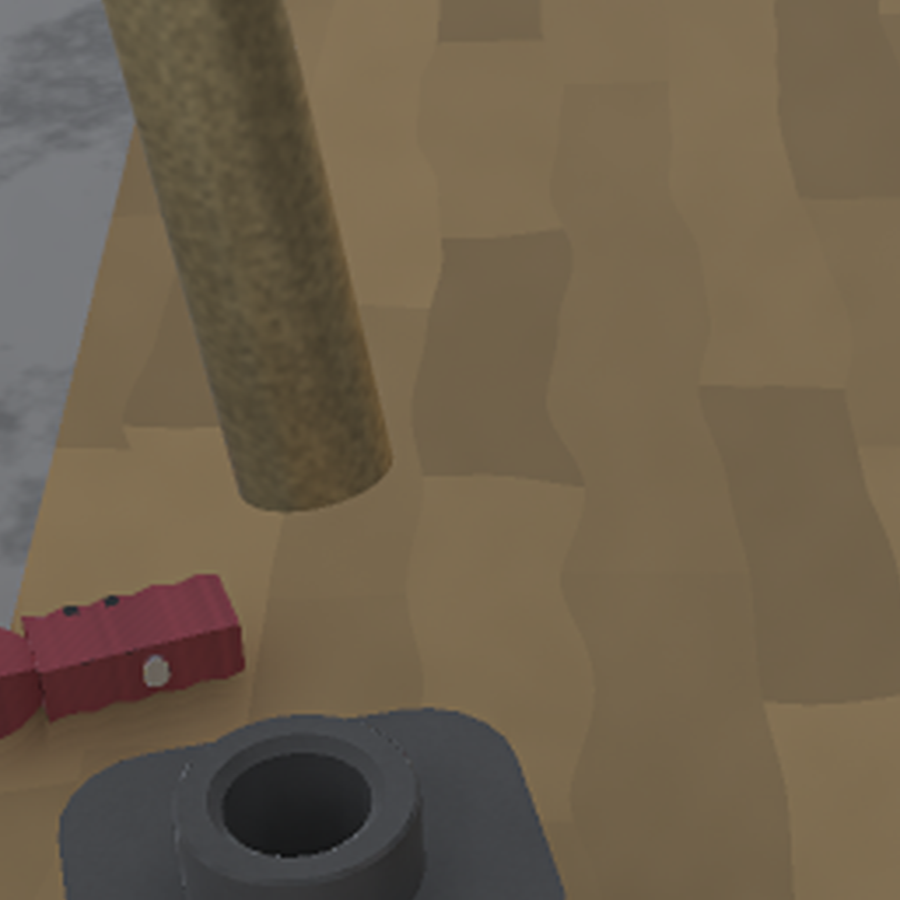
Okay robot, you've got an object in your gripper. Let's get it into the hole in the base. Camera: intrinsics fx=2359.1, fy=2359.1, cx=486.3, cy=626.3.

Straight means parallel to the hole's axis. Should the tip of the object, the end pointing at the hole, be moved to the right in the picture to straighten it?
No
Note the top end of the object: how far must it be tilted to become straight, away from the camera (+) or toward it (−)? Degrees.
-9°
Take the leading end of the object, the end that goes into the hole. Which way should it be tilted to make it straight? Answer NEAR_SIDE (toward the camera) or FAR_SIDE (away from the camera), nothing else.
FAR_SIDE
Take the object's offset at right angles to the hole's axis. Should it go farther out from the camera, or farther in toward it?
Farther in toward the camera, 6 mm.
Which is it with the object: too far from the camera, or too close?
Too far from the camera, 6 mm.
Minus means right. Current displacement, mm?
-4 mm
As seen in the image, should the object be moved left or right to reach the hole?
Left
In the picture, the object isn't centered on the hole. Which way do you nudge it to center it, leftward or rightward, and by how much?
Leftward, 4 mm
